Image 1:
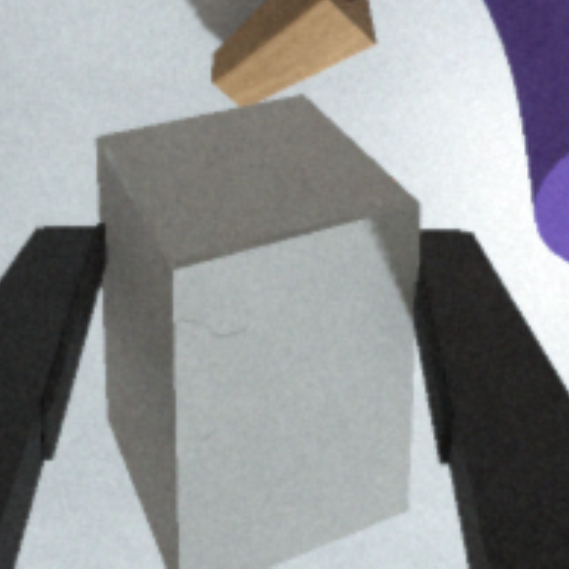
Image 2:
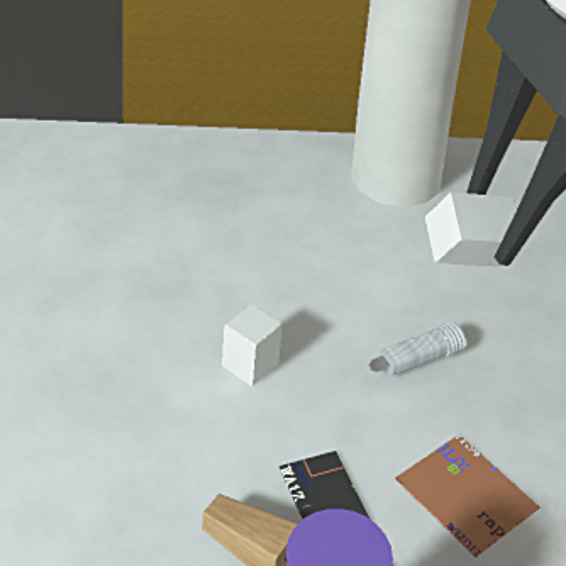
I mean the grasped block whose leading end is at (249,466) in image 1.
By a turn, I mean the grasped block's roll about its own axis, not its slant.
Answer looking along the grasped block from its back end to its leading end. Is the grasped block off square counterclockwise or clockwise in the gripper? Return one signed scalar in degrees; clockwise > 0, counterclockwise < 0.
-25
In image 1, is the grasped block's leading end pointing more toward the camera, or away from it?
Away
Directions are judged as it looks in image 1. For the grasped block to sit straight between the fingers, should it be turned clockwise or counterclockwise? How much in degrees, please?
Clockwise, 25°
